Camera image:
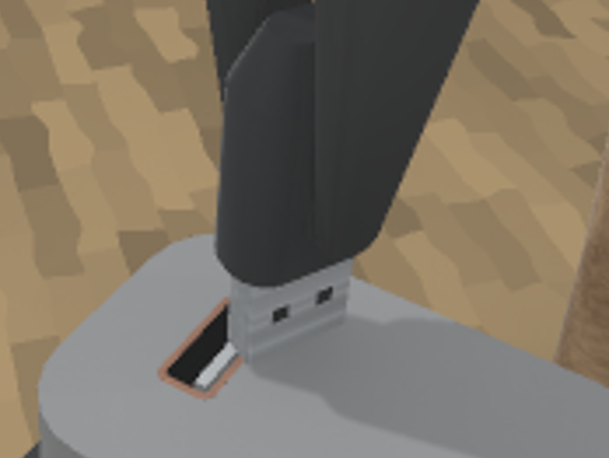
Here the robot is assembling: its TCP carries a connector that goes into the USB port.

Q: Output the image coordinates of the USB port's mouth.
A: (219,345)

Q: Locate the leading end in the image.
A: (286,331)

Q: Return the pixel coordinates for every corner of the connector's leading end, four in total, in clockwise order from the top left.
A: (225,338), (321,298), (345,325), (247,367)

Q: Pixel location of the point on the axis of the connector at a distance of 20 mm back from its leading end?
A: (302,180)

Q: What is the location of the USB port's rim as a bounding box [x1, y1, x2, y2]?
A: [162, 299, 271, 395]

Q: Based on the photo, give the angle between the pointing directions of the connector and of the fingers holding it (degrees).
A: 0

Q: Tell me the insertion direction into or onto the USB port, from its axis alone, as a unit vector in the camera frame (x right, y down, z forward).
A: [-0.09, 0.88, 0.47]

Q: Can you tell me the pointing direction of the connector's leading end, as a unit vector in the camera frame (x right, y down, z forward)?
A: [-0.10, 0.87, 0.49]

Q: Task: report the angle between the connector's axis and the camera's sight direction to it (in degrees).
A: 45

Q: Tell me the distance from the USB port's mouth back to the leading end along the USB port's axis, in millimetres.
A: 1.1

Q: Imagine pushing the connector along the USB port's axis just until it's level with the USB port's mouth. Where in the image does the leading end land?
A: (285,339)

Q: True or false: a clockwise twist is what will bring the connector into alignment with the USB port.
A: False

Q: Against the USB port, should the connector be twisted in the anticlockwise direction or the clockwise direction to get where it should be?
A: anticlockwise

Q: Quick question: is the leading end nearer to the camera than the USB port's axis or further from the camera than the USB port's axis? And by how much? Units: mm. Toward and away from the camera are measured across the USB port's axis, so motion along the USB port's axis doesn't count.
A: 1.4 mm further

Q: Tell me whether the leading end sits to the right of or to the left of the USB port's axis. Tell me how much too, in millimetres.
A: 6.8 mm right

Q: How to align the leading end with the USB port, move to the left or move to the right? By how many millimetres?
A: 6.8 mm left

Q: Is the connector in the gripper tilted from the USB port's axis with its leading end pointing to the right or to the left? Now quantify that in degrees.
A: 1 degree left

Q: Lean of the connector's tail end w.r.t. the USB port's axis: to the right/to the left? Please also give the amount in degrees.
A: 1 degree right
